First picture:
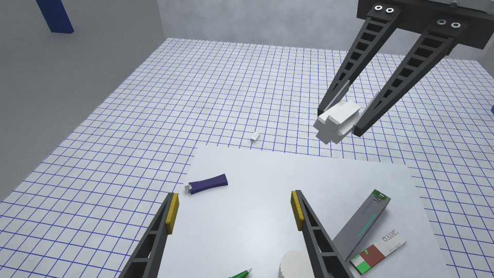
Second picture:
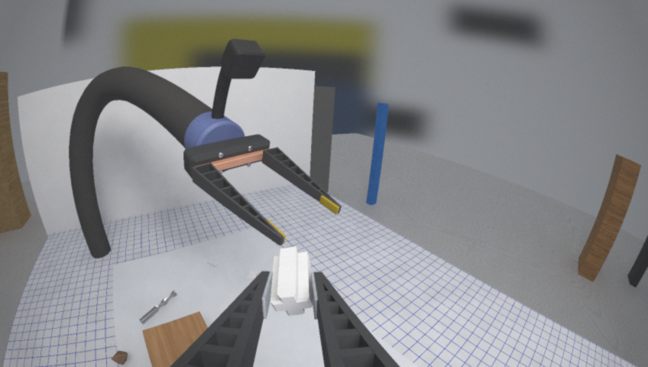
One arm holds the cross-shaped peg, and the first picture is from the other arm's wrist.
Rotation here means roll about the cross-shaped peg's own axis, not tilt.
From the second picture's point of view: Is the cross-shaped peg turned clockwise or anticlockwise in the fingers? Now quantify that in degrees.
13° anticlockwise
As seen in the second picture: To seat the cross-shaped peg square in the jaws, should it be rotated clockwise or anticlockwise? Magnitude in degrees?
13° clockwise
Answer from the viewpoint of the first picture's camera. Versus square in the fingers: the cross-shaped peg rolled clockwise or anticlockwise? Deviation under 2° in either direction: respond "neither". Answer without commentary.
clockwise
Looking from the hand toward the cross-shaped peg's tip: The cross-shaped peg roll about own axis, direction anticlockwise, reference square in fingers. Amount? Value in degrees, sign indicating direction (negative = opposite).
13
